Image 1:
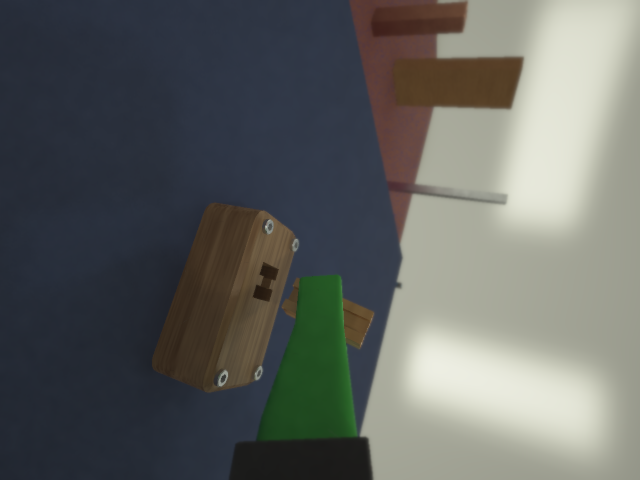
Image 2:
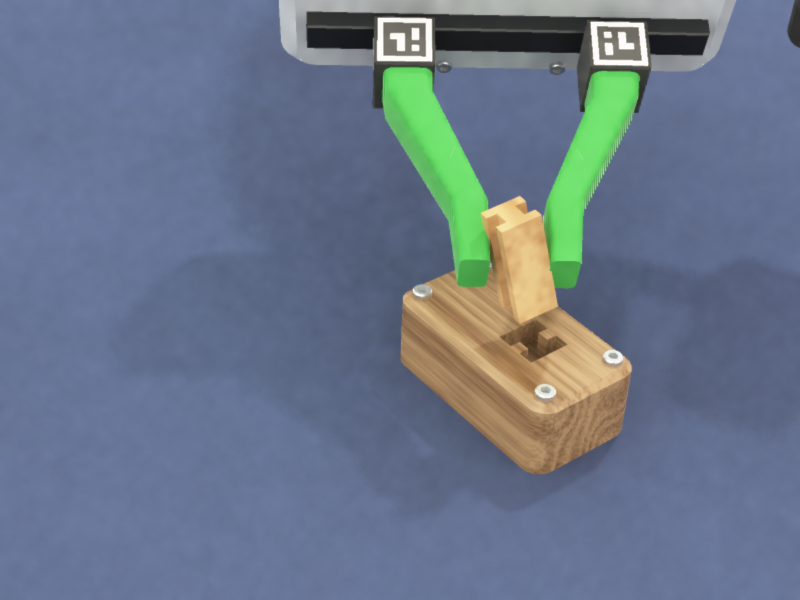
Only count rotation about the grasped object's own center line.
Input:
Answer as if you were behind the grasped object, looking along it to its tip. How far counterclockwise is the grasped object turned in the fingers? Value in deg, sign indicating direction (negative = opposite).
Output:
23.6
